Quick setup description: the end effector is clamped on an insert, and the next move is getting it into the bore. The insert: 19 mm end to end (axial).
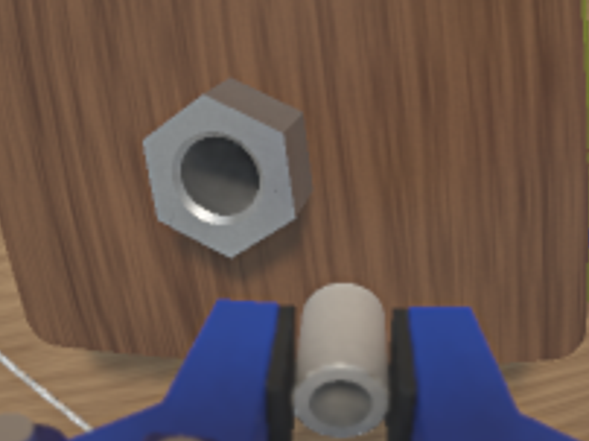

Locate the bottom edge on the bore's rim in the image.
[219, 218]

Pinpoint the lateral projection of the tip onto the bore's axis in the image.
[181, 213]

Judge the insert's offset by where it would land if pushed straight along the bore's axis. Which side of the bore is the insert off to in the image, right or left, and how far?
Right, 23 mm

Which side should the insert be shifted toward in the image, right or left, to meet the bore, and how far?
Left, 23 mm

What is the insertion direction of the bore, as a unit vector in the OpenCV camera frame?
[0.20, -0.20, 0.96]

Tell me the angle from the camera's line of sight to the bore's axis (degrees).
29 degrees

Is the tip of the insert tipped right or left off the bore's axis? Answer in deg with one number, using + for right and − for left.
-10

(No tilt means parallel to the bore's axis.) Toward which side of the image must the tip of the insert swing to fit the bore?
Right

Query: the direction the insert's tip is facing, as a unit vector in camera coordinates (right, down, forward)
[0.03, -0.22, 0.98]

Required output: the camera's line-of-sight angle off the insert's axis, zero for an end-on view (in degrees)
33 degrees

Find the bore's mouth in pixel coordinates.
[216, 179]

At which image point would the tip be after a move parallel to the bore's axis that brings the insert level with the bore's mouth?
[360, 271]

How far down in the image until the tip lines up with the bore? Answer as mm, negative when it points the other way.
-14

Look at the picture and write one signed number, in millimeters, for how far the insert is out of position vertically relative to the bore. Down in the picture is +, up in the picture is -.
+14 mm

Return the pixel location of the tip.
[343, 318]
